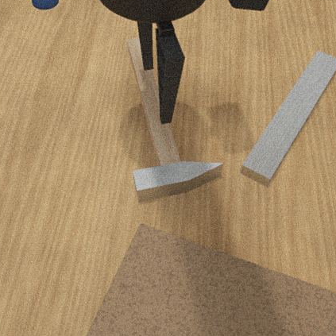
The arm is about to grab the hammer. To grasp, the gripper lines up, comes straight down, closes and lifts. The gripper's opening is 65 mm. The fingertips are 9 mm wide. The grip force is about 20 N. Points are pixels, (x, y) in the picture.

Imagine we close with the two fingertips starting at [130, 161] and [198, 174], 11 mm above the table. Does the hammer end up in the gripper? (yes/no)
no
